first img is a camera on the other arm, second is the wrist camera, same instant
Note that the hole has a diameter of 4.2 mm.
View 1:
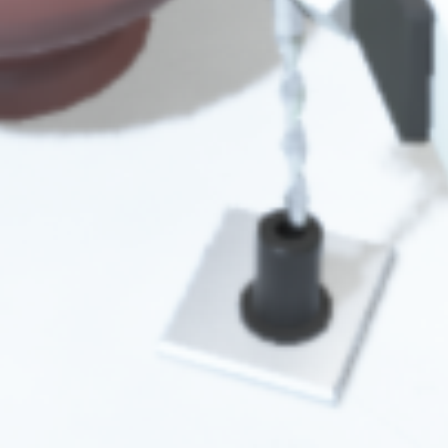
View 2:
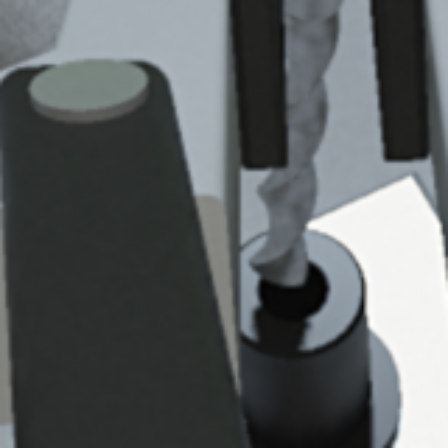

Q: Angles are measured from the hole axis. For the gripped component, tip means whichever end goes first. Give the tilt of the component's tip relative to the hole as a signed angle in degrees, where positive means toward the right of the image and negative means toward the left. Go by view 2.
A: -6°
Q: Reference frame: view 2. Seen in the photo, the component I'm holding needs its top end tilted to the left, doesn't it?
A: Yes
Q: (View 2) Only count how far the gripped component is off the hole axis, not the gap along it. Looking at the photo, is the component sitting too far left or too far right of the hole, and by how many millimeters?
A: Too far left, 1 mm
